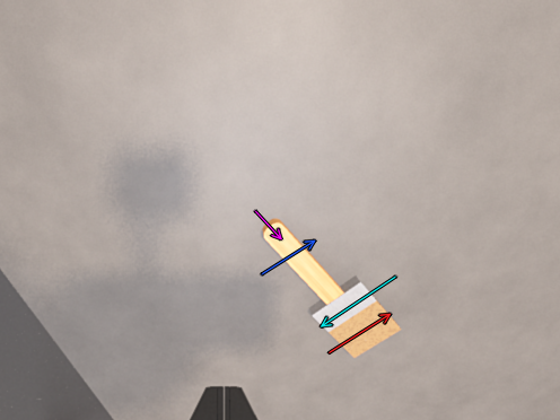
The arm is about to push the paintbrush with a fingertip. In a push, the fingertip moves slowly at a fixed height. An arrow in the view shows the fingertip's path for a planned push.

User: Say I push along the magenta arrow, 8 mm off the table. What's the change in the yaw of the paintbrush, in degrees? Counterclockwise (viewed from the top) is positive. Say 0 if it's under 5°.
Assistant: 0
